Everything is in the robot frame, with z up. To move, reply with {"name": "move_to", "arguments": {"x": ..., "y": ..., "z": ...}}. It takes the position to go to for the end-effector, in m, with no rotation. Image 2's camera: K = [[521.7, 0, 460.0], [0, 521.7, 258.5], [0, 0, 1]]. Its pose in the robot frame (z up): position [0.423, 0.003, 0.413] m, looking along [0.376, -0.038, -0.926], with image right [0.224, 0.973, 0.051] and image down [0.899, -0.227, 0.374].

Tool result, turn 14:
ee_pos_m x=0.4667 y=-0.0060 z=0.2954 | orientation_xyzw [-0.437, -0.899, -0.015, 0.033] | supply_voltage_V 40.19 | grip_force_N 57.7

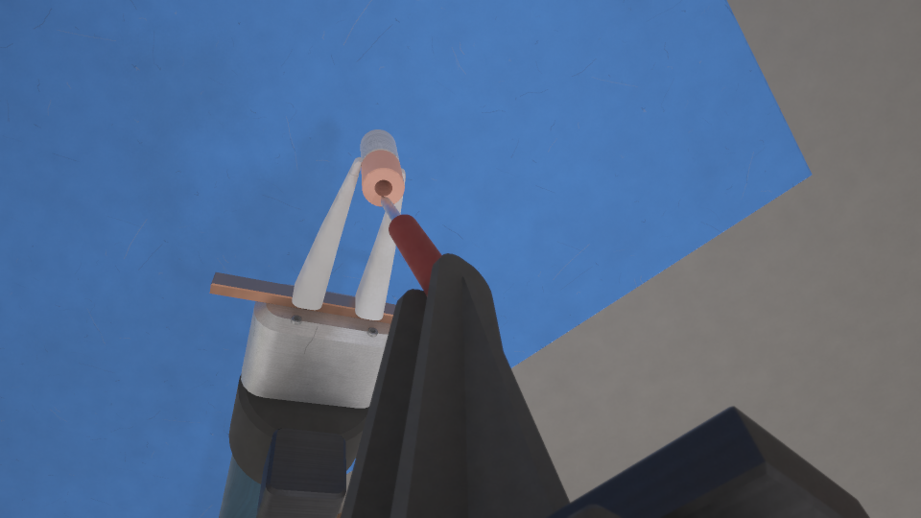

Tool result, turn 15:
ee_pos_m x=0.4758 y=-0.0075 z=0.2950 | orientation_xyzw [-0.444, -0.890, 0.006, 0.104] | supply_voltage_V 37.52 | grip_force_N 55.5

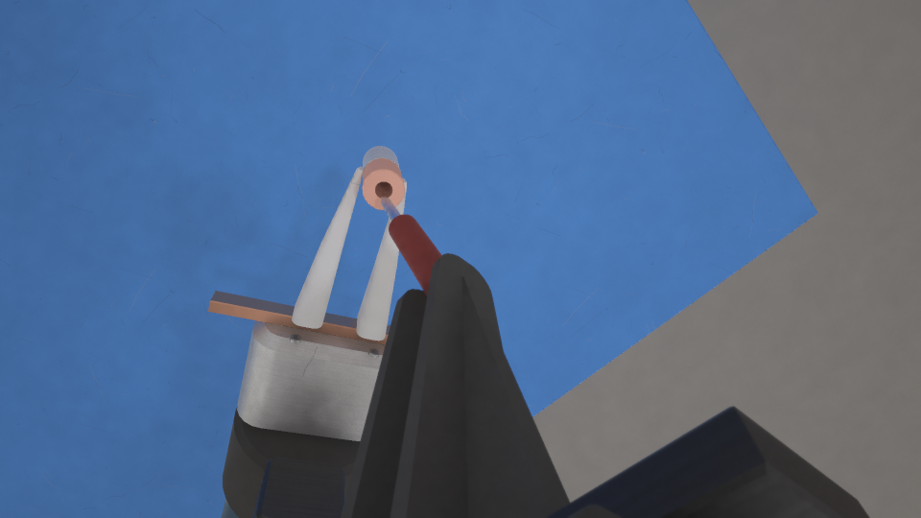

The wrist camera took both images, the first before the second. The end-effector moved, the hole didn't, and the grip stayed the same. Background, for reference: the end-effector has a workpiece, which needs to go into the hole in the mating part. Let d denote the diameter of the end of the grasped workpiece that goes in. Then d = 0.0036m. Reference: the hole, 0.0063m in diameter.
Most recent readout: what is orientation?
[-0.444, -0.890, 0.006, 0.104]
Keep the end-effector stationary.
{"name": "move_to", "arguments": {"x": 0.4758, "y": -0.0075, "z": 0.2950}}
